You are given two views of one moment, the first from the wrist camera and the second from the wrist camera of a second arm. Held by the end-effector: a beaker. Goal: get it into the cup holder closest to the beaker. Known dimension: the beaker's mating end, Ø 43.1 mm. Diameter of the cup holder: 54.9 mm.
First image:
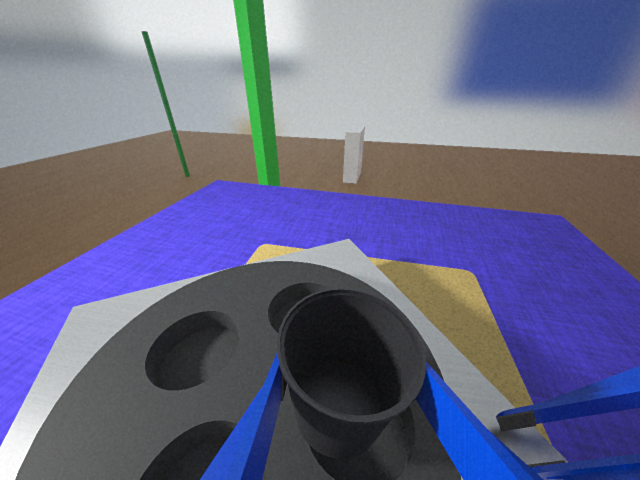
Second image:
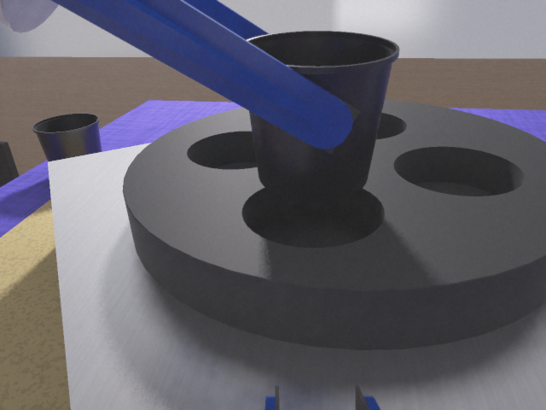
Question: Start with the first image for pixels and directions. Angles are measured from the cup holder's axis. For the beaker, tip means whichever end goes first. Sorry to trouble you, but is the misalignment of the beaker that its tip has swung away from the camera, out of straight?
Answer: No
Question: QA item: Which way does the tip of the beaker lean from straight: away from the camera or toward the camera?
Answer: The tip leans 1.7° toward the camera.
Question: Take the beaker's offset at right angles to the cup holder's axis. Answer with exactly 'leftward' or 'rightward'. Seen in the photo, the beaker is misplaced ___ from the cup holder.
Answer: leftward
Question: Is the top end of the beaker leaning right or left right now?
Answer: Right
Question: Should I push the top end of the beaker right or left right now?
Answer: Left
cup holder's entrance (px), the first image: (358, 414)
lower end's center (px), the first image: (337, 402)
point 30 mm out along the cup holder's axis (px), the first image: (364, 383)
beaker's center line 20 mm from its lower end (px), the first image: (342, 380)
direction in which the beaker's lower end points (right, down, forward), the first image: [-0.06, 0.84, 0.53]
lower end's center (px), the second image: (312, 173)
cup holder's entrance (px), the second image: (312, 208)
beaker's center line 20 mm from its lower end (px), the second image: (314, 126)
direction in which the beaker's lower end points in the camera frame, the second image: [0.02, 0.85, 0.53]
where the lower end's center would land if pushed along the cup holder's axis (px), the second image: (312, 195)
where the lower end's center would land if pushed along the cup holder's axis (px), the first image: (336, 411)
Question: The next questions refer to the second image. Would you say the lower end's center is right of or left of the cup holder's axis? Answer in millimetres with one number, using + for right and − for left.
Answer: 0.0
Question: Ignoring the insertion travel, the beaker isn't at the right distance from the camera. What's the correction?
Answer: Bring it closer to the camera.
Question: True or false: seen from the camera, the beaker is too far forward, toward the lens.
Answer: False
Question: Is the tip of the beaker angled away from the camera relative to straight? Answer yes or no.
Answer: yes
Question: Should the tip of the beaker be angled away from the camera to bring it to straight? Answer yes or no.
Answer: no
